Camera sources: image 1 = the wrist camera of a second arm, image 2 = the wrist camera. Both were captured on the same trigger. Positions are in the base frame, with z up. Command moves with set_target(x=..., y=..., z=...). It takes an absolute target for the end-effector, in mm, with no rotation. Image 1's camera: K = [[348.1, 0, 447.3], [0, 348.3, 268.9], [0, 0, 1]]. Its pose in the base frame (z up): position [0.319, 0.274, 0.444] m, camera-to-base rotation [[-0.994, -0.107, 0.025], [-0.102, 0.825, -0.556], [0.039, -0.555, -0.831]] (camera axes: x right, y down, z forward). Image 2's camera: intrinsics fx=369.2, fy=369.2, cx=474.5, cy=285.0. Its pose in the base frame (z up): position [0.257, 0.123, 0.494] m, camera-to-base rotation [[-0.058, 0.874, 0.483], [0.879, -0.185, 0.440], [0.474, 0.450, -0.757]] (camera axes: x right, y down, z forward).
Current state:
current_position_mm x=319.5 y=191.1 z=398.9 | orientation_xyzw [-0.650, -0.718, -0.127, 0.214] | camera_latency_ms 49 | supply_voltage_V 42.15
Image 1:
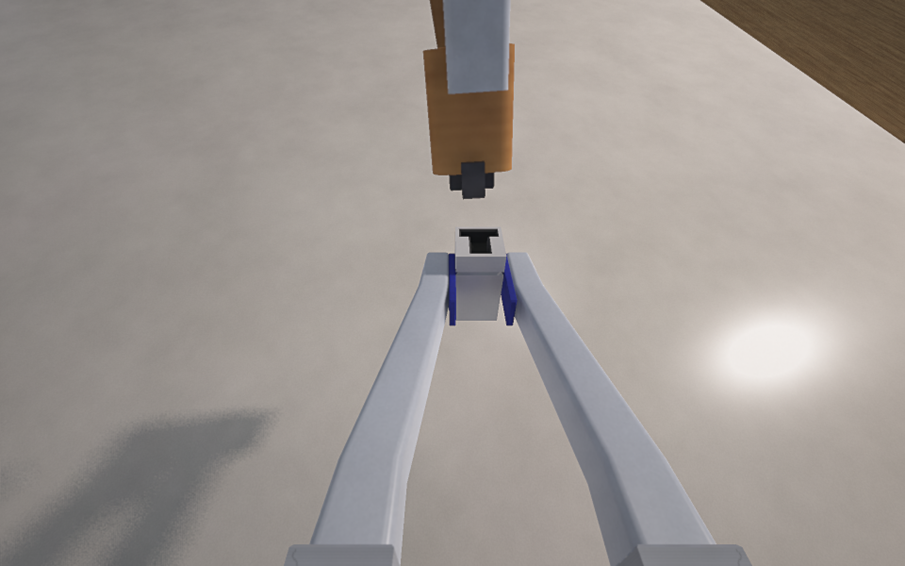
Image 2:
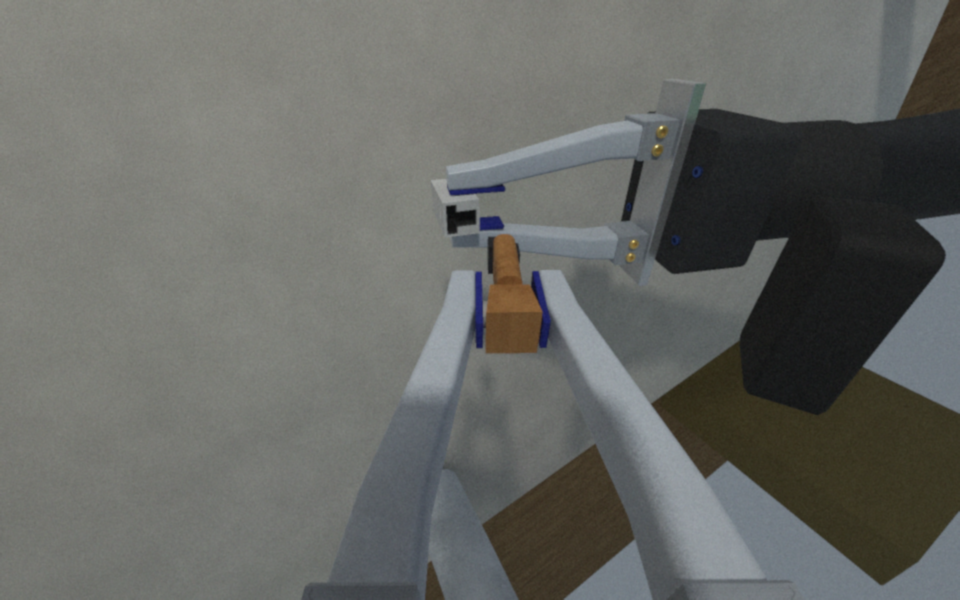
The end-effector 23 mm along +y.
set_target(x=319.5, y=214.1, z=398.9)

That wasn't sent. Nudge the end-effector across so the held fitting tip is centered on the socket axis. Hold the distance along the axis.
set_target(x=316.3, y=179.8, z=396.4)
